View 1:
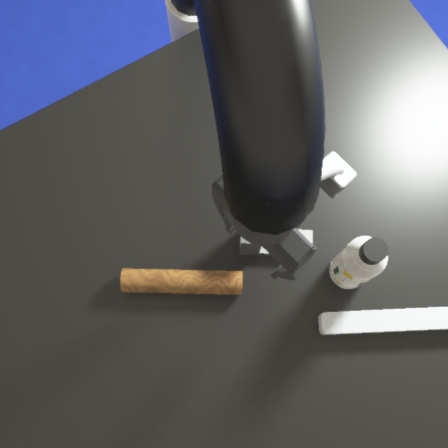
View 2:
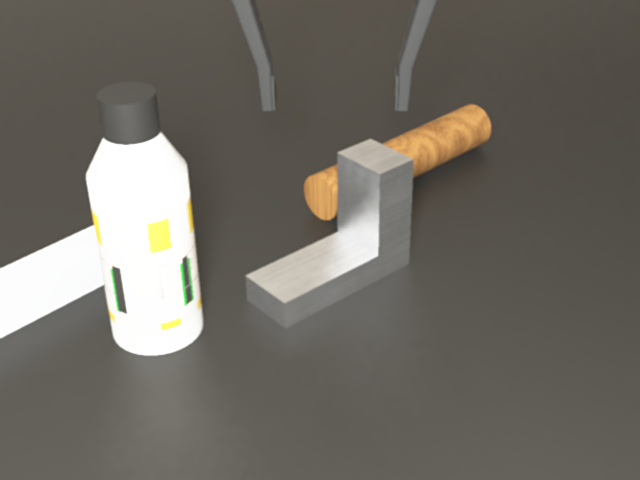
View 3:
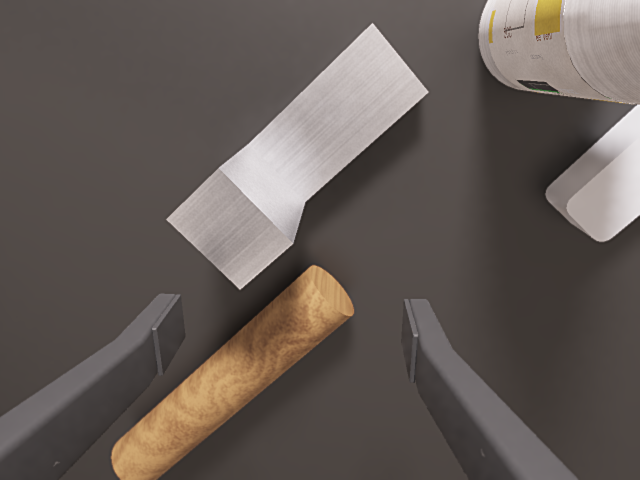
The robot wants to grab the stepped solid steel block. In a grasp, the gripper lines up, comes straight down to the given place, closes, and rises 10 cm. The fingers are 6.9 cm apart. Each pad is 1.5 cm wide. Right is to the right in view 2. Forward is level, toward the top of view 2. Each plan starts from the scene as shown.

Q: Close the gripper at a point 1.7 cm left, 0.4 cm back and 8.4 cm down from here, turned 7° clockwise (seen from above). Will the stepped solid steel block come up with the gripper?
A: No.

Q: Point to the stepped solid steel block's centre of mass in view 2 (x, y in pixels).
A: (350, 235)

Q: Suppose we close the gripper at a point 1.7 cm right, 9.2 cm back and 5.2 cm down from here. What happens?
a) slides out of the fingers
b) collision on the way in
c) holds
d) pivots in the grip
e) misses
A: e

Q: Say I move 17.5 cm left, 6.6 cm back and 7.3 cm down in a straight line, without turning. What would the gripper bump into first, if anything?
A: The bottle
